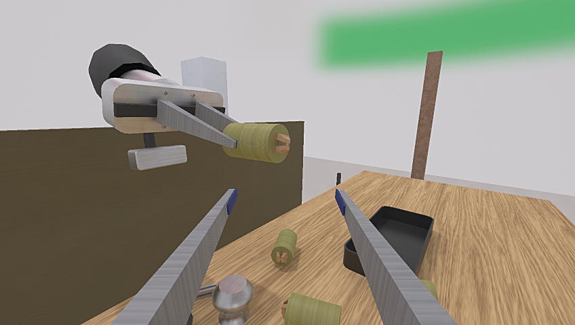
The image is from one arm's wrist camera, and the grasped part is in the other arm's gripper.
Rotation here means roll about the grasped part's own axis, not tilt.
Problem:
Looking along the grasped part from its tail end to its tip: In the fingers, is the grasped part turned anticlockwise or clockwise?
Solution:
anticlockwise
